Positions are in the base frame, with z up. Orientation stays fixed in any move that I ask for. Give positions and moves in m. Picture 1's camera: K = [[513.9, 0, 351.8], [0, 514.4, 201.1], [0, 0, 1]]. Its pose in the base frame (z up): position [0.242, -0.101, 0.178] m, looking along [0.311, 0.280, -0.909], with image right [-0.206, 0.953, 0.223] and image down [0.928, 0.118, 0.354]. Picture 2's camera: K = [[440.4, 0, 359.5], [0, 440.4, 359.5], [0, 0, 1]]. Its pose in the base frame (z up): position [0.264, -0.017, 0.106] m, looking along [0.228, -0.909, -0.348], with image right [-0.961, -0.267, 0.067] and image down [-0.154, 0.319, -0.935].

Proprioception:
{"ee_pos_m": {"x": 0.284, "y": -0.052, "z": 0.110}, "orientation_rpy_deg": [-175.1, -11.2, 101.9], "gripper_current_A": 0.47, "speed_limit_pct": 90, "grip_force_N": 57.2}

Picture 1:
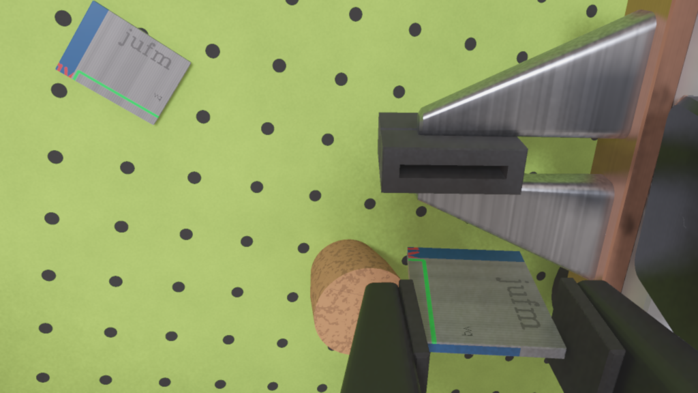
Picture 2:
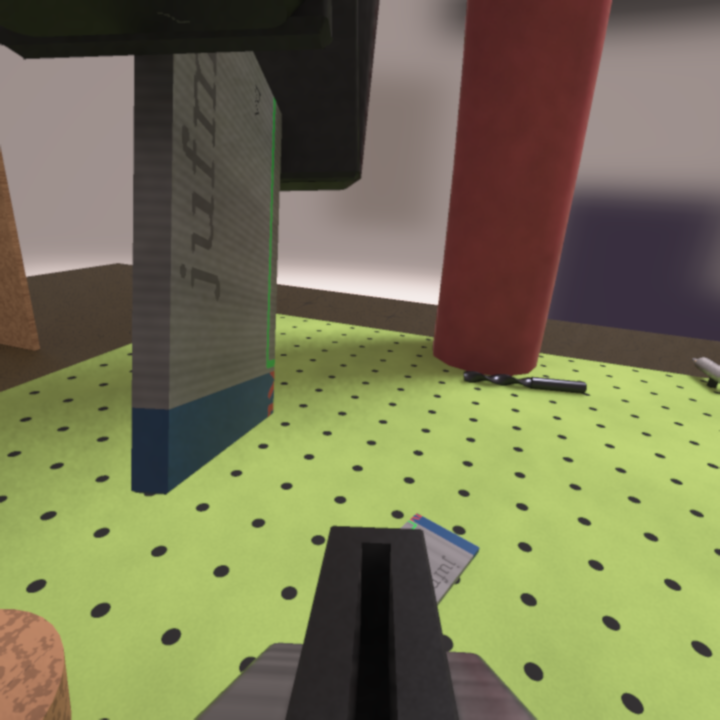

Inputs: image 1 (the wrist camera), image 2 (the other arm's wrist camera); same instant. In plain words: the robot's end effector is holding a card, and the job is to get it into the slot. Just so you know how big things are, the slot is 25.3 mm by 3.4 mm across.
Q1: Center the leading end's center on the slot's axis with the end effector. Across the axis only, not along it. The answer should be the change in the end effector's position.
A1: {"x": -0.012, "y": -0.003, "z": 0.001}
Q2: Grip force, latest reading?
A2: 57.2 N
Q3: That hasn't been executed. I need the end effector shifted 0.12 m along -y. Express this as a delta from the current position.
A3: {"x": 0.000, "y": -0.120, "z": 0.000}
